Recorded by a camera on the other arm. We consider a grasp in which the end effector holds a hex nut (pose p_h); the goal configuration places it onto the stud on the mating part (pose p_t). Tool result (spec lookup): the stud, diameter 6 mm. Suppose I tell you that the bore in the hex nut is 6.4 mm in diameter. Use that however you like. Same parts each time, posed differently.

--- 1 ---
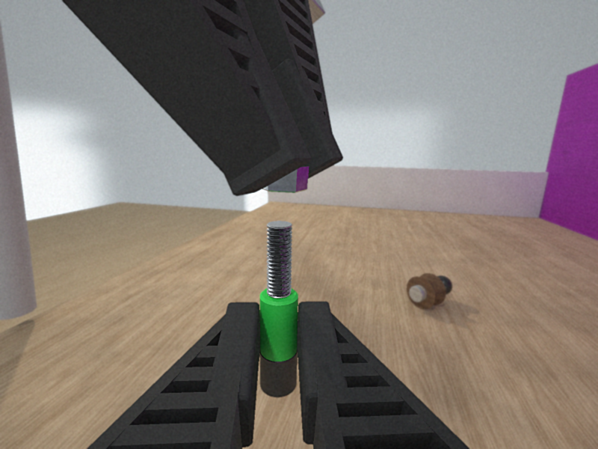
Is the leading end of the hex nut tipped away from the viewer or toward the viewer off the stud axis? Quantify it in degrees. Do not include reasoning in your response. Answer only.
0°
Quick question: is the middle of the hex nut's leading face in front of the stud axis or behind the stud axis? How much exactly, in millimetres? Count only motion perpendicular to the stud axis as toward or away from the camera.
1.4 mm in front
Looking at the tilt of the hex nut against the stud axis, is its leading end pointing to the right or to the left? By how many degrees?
2° left
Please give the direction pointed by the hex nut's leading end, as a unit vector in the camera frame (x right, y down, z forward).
[-0.06, 0.96, 0.26]

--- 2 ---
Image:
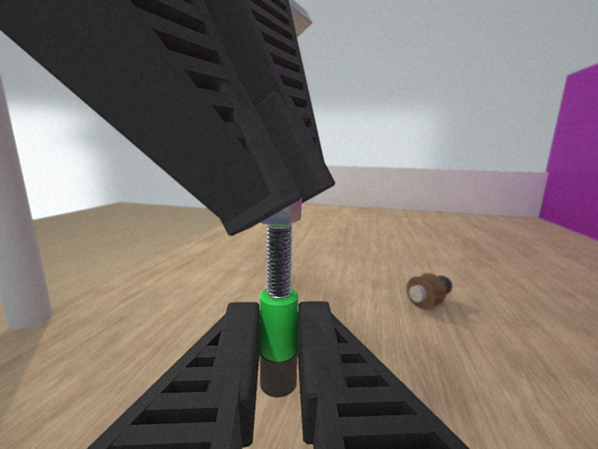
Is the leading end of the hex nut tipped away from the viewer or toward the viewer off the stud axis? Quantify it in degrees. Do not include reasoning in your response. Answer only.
2° toward
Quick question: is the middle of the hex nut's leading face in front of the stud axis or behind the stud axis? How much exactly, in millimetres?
1.5 mm in front
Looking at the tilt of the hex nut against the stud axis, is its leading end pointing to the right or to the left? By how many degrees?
2° left
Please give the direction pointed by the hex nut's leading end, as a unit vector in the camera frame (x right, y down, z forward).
[-0.06, 0.97, 0.22]

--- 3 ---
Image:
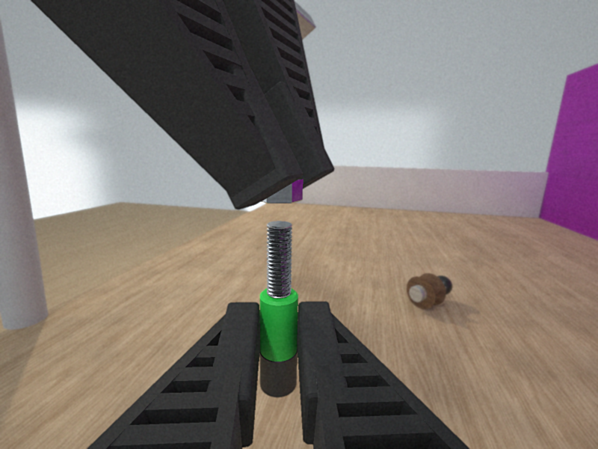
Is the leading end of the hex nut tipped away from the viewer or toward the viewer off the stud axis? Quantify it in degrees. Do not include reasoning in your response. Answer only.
3° toward
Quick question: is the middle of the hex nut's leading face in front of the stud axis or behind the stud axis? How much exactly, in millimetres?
4.1 mm behind
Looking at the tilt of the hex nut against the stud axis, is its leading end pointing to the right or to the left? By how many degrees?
0°
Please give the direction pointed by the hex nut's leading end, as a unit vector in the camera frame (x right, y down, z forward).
[-0.01, 0.98, 0.21]

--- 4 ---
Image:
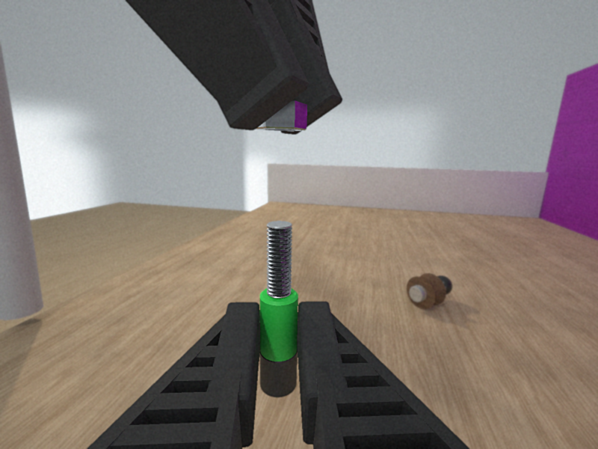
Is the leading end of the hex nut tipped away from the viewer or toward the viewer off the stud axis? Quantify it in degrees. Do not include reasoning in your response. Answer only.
0°
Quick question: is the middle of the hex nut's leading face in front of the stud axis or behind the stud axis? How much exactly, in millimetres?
0.0 mm
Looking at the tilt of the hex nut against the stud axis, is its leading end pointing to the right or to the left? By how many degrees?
0°
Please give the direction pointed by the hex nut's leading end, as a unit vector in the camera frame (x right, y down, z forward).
[-0.02, 0.97, 0.26]

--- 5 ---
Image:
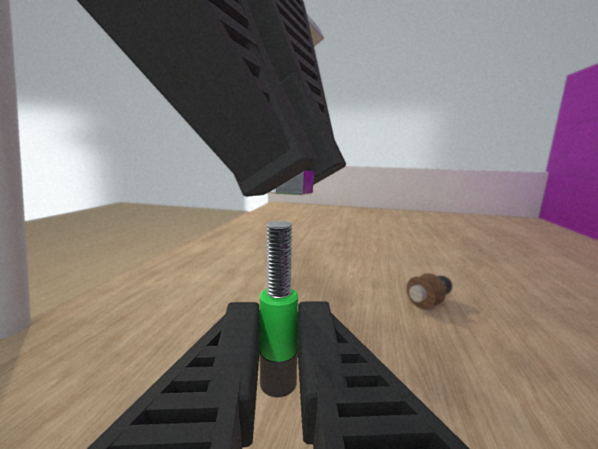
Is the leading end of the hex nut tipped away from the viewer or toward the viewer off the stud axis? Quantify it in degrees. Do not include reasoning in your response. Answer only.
4° toward
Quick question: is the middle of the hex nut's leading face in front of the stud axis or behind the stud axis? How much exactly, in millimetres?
0.8 mm behind
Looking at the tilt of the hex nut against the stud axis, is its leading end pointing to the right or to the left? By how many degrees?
2° left
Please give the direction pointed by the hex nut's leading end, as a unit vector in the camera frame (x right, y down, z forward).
[-0.05, 0.98, 0.18]

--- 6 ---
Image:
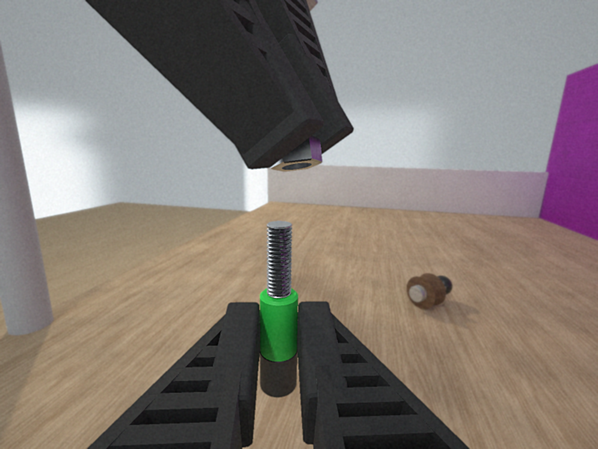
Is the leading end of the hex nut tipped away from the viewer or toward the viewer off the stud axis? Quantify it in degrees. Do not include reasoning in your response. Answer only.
15° toward
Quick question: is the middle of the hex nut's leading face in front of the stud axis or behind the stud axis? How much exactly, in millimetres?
2.1 mm in front
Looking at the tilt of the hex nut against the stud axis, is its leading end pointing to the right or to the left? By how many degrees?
8° right
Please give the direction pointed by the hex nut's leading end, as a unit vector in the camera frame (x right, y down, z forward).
[0.13, 0.99, 0.01]

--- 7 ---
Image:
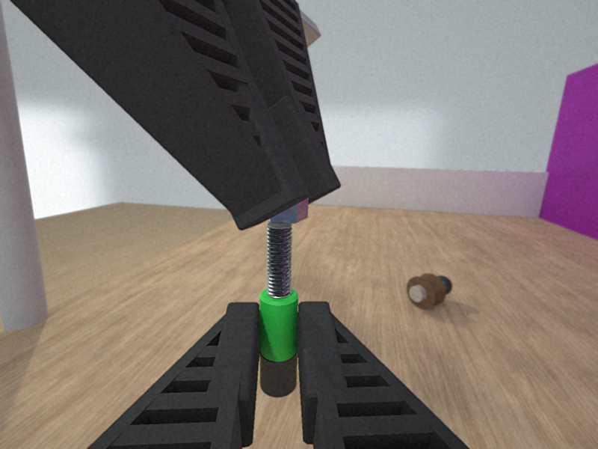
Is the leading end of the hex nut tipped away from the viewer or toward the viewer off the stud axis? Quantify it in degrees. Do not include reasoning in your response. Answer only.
0°
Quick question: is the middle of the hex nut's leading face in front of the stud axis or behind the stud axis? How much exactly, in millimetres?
0.8 mm behind
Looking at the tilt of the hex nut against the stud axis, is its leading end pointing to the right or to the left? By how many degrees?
0°
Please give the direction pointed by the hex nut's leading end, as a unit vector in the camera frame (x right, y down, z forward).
[-0.03, 0.97, 0.25]

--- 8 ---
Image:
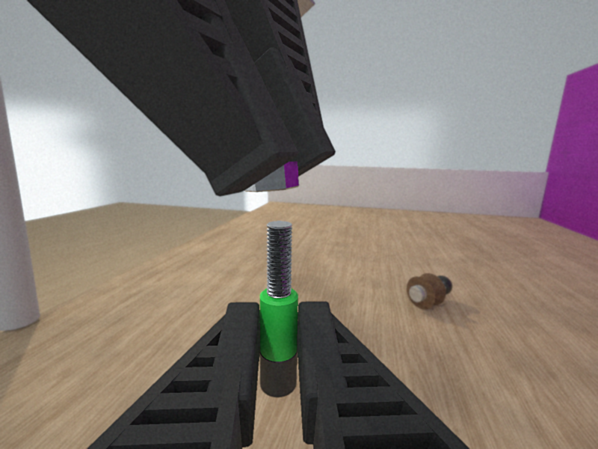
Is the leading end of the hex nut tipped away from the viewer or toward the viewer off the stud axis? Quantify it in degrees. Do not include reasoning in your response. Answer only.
4° toward
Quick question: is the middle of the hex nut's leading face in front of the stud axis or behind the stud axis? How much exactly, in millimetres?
5.6 mm in front
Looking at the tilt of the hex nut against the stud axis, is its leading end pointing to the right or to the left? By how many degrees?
6° right
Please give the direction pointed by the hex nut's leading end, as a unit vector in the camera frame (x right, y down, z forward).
[0.08, 0.98, 0.20]
